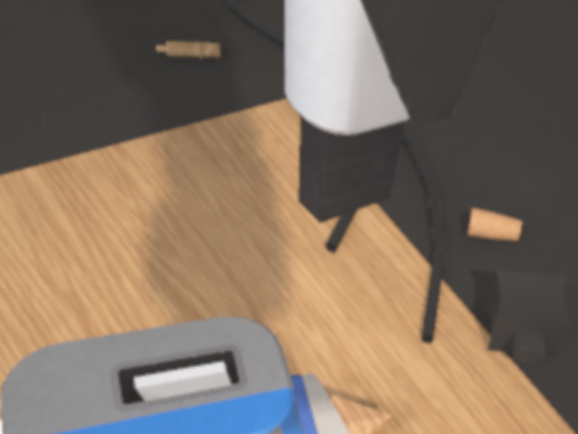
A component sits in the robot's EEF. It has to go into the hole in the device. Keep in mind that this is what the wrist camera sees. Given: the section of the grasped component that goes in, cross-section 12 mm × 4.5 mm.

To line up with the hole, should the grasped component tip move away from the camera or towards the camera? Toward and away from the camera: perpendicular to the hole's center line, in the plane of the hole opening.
Towards
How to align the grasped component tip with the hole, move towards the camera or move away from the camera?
Towards
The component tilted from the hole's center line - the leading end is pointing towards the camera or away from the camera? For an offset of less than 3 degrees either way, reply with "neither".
neither
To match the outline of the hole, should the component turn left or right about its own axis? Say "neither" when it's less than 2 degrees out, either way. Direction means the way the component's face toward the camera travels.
Left
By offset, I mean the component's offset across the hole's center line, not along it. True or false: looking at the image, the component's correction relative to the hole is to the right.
False
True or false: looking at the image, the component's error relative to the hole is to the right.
True
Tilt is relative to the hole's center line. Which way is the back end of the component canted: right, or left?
It's canted right.
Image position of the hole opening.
(179, 376)
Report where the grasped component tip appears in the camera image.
(345, 201)
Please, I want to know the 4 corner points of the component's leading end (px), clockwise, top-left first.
(296, 202), (369, 178), (390, 199), (319, 225)
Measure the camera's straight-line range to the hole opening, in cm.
6.8 cm
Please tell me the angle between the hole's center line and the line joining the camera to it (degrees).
39.3 degrees
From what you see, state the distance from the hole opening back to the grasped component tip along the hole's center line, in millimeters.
3.0 mm
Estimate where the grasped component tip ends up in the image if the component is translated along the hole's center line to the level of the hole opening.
(346, 221)
